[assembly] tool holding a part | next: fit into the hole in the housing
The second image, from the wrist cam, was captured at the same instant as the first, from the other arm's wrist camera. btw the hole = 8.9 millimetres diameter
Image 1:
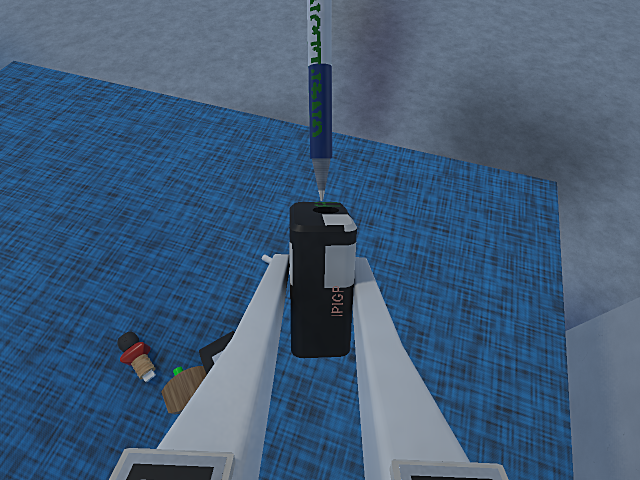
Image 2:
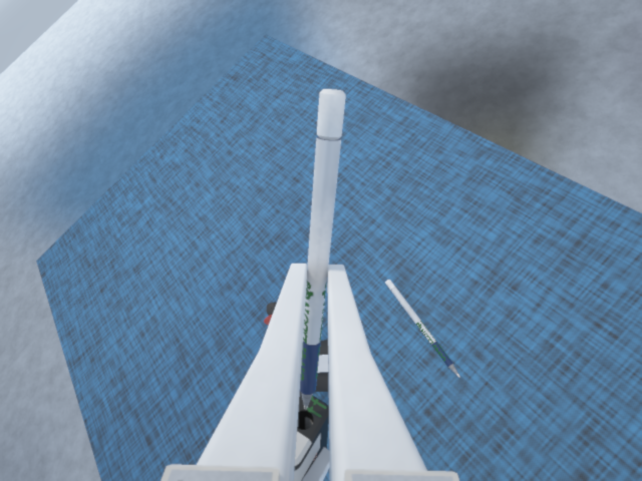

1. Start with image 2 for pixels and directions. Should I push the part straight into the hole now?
Not yet. Tilt the part's tail end 3 degrees left and 7 degrees toward the camera, pivoting on its leading end. Move the part 0.0008 m left and 0.0034 m toward the camera. Then slide it straight in.
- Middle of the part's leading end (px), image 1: (321, 200)
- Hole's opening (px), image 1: (325, 210)
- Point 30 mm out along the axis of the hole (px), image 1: (328, 114)
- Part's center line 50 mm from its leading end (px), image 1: (319, 38)
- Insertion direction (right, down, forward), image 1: [-0.02, 0.94, 0.33]
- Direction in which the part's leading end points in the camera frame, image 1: [0.02, 0.98, 0.21]
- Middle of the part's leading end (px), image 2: (305, 409)
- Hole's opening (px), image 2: (303, 419)
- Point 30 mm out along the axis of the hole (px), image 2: (303, 378)
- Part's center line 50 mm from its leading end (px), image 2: (313, 322)
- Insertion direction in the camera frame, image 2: [-0.03, 0.84, 0.54]
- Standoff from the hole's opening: 0.0024 m
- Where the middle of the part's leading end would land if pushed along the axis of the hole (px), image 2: (305, 412)
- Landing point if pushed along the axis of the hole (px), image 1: (321, 207)
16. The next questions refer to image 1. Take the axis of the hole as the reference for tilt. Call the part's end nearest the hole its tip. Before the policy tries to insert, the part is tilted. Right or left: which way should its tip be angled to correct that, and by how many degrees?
Left, 2 degrees
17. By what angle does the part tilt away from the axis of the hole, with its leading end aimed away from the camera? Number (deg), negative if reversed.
-7
